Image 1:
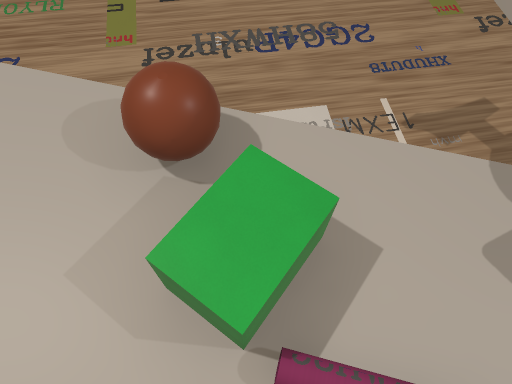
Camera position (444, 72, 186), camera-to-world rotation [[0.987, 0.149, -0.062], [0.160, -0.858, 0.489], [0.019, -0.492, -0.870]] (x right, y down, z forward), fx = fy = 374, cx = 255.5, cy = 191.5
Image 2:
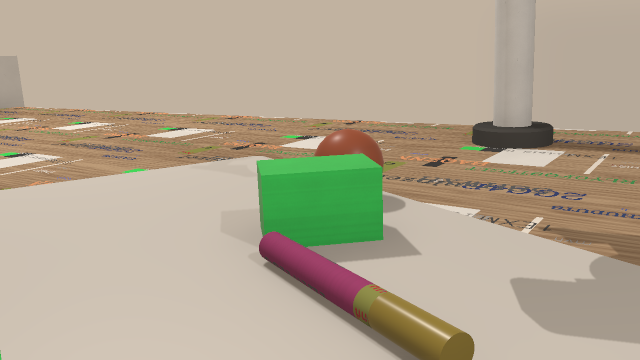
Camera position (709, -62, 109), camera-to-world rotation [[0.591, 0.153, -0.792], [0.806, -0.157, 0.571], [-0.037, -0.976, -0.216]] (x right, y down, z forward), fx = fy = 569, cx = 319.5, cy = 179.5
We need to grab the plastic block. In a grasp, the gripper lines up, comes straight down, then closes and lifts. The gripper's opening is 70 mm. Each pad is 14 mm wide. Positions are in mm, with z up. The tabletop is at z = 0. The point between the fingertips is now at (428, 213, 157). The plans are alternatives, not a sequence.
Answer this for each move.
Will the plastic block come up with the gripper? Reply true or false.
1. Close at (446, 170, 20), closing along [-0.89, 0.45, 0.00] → true
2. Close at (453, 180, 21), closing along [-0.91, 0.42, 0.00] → false
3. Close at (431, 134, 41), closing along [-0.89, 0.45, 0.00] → true
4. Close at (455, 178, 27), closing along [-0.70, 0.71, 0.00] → false
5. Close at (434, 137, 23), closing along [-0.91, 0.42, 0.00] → true
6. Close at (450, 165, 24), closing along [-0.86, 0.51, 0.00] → true
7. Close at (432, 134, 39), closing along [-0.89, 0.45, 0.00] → true
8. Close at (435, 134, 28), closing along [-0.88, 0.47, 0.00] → true
